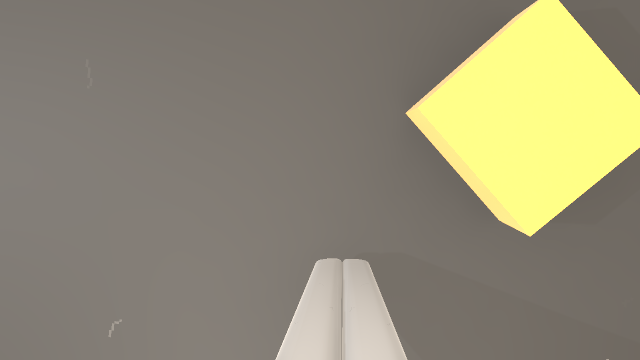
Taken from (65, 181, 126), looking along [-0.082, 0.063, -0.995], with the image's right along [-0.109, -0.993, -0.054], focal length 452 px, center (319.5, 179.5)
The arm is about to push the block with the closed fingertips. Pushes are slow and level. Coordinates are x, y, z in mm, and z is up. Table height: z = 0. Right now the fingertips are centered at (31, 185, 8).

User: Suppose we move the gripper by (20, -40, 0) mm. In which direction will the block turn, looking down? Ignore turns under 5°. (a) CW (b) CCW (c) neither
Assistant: b
